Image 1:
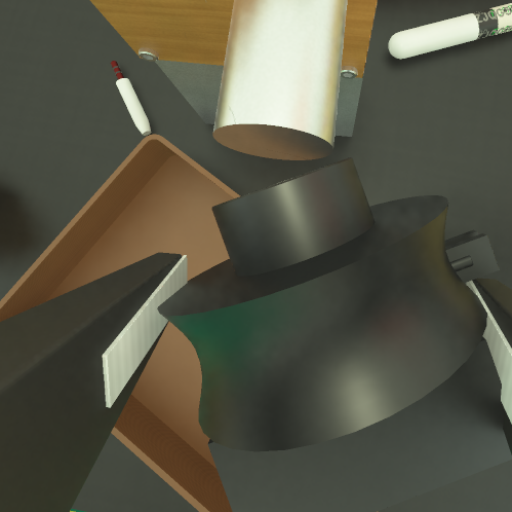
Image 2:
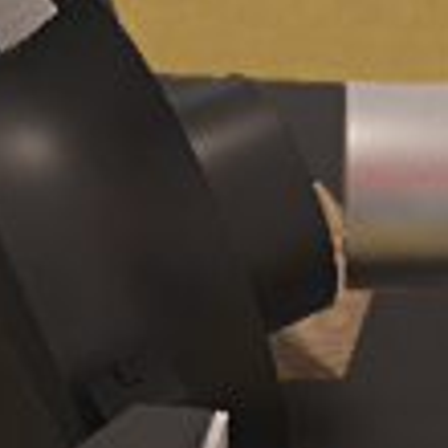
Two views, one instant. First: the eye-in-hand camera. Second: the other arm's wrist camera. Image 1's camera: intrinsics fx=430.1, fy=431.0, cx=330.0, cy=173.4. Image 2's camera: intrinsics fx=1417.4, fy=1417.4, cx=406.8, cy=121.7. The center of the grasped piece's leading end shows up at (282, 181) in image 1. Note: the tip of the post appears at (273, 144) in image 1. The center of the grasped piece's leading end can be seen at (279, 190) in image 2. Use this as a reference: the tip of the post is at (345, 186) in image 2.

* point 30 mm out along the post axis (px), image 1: (254, 296)
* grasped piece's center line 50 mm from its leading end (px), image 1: (366, 415)
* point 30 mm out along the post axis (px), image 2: (86, 183)
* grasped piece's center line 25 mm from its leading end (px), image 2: (73, 277)
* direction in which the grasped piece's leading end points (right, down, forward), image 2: [0.86, -0.36, 0.35]
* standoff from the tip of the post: 8 mm
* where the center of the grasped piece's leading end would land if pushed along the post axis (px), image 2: (345, 191)
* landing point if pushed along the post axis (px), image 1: (287, 144)
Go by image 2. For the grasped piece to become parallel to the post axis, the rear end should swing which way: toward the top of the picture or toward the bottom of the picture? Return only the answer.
up
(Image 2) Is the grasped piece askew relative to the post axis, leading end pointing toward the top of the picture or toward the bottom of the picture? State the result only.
up
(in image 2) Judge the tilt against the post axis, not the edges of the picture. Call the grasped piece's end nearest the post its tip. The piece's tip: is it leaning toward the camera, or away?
away
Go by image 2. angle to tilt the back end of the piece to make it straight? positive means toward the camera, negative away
-18°
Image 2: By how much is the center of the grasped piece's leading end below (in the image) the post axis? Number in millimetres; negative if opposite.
+1
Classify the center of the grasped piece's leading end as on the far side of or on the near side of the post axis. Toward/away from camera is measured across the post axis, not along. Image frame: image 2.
near side
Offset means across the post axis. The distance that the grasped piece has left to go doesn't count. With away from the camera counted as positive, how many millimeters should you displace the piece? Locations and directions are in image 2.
3 mm
